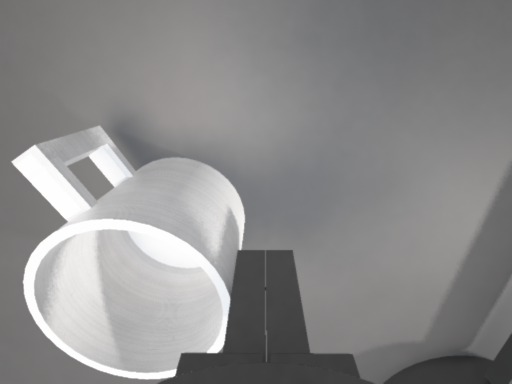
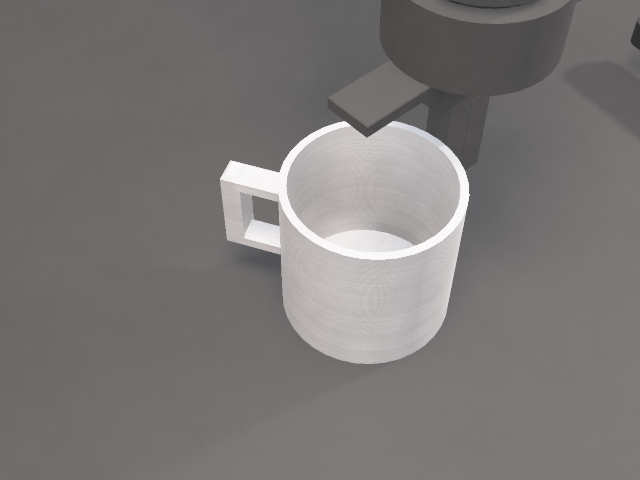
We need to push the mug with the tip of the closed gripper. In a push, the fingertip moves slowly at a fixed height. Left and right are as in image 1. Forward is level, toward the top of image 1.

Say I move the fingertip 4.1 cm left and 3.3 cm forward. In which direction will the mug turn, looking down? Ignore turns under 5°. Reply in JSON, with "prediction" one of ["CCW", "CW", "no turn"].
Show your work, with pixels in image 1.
The push goes from (265, 258) to (170, 193).
In image 1, it goes mostly left.
The center of mass is at (159, 237). Projected to the push's height, it's at (149, 253).
The push's line passes above the center of mass.
Pushing left, above the center of mass, turns it counterclockwise.
Answer: {"prediction": "CCW"}
